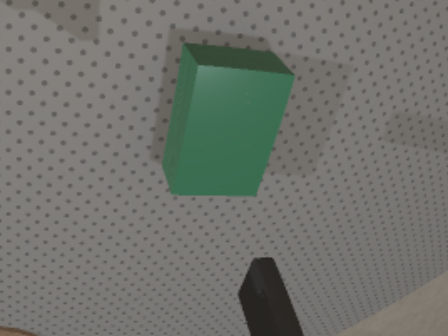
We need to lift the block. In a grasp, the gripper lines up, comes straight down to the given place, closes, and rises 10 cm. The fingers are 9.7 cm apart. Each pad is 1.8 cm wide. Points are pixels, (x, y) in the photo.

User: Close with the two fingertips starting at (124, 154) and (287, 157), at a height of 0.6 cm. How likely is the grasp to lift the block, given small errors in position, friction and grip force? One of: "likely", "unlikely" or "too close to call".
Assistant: likely
